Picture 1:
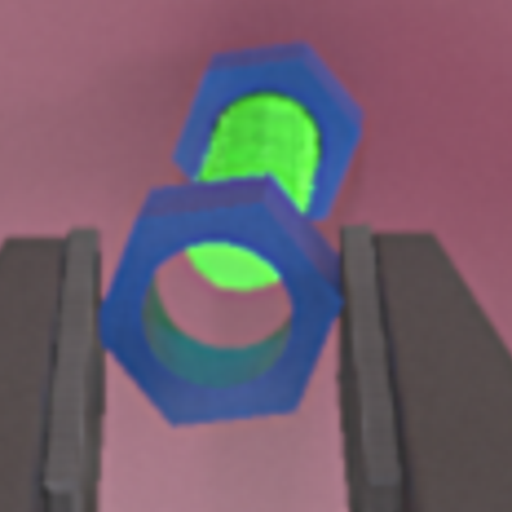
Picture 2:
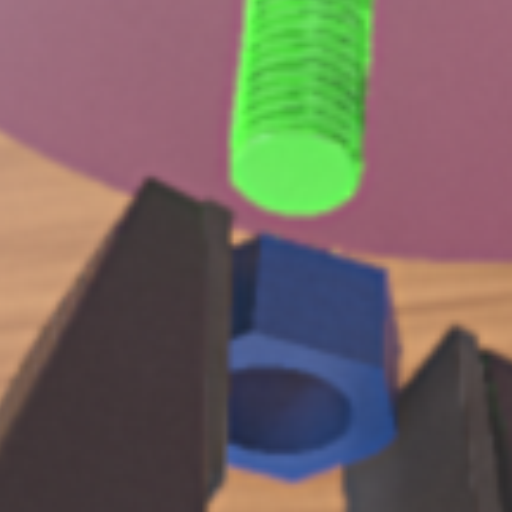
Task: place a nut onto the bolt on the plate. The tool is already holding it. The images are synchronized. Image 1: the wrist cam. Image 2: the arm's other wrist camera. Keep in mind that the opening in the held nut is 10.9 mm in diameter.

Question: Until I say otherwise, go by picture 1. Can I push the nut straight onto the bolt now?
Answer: Yes. It's lined up and straight, so push it straight on.
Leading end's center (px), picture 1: (227, 279)
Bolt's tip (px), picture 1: (241, 233)
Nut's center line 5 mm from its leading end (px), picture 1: (221, 301)
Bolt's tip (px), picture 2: (295, 175)
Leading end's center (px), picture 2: (282, 309)
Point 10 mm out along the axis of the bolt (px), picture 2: (285, 284)
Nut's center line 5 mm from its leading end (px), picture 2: (277, 368)
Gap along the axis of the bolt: 12.2 mm
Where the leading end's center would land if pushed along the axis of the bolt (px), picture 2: (295, 175)
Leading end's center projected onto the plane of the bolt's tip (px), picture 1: (241, 233)
